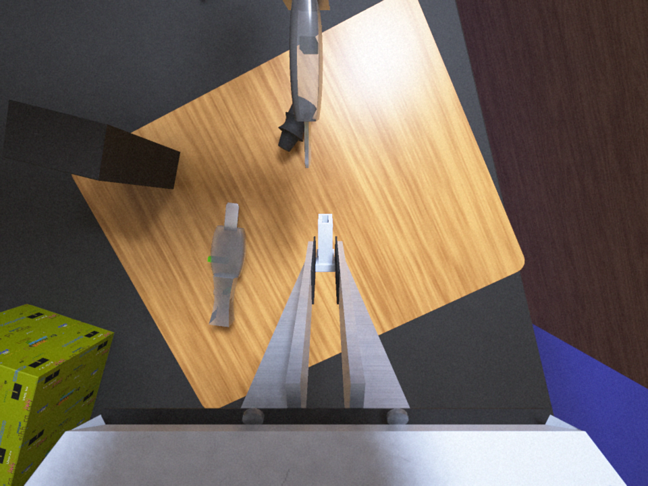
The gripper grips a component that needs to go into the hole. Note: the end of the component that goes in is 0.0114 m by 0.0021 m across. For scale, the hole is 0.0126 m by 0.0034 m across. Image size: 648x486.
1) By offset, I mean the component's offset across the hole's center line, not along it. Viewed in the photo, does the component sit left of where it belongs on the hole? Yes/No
Yes
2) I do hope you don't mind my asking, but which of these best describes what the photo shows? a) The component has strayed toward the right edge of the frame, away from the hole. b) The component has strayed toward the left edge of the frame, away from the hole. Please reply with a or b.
b
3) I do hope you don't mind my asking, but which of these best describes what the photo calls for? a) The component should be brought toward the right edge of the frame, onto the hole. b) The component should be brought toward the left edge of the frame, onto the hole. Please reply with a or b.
a
